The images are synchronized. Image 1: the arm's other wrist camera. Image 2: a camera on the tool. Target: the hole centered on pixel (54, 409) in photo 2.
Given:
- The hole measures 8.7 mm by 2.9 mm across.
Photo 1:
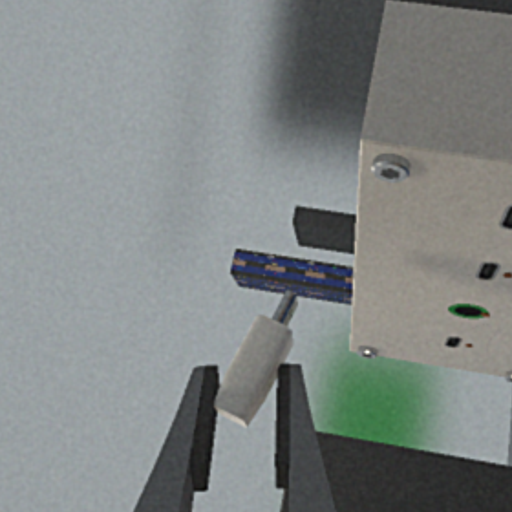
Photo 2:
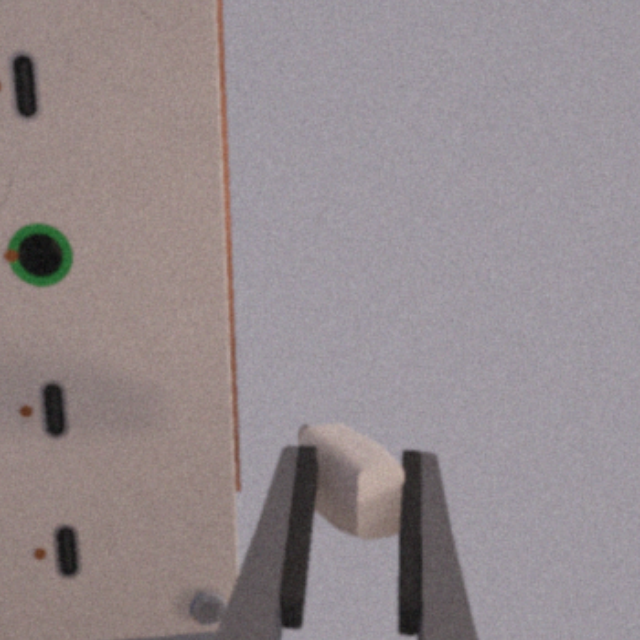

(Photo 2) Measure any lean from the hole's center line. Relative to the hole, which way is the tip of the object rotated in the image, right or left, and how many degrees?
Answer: Left, 15 degrees

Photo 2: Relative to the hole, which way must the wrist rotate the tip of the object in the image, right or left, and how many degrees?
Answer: Right, 15 degrees

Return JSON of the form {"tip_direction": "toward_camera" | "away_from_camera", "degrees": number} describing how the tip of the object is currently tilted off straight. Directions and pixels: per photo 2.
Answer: {"tip_direction": "away_from_camera", "degrees": 4}

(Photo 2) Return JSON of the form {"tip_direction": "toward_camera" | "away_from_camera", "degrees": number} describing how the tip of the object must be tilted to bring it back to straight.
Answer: {"tip_direction": "toward_camera", "degrees": 4}

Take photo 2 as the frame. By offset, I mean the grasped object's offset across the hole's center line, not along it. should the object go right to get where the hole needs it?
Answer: no

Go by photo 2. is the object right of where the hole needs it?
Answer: yes
